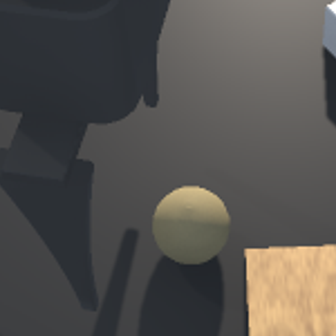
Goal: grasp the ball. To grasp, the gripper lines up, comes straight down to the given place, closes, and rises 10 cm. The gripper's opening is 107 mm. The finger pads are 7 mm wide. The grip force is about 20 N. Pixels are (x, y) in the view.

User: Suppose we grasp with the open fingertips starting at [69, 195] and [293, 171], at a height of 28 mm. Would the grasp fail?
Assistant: Yes.
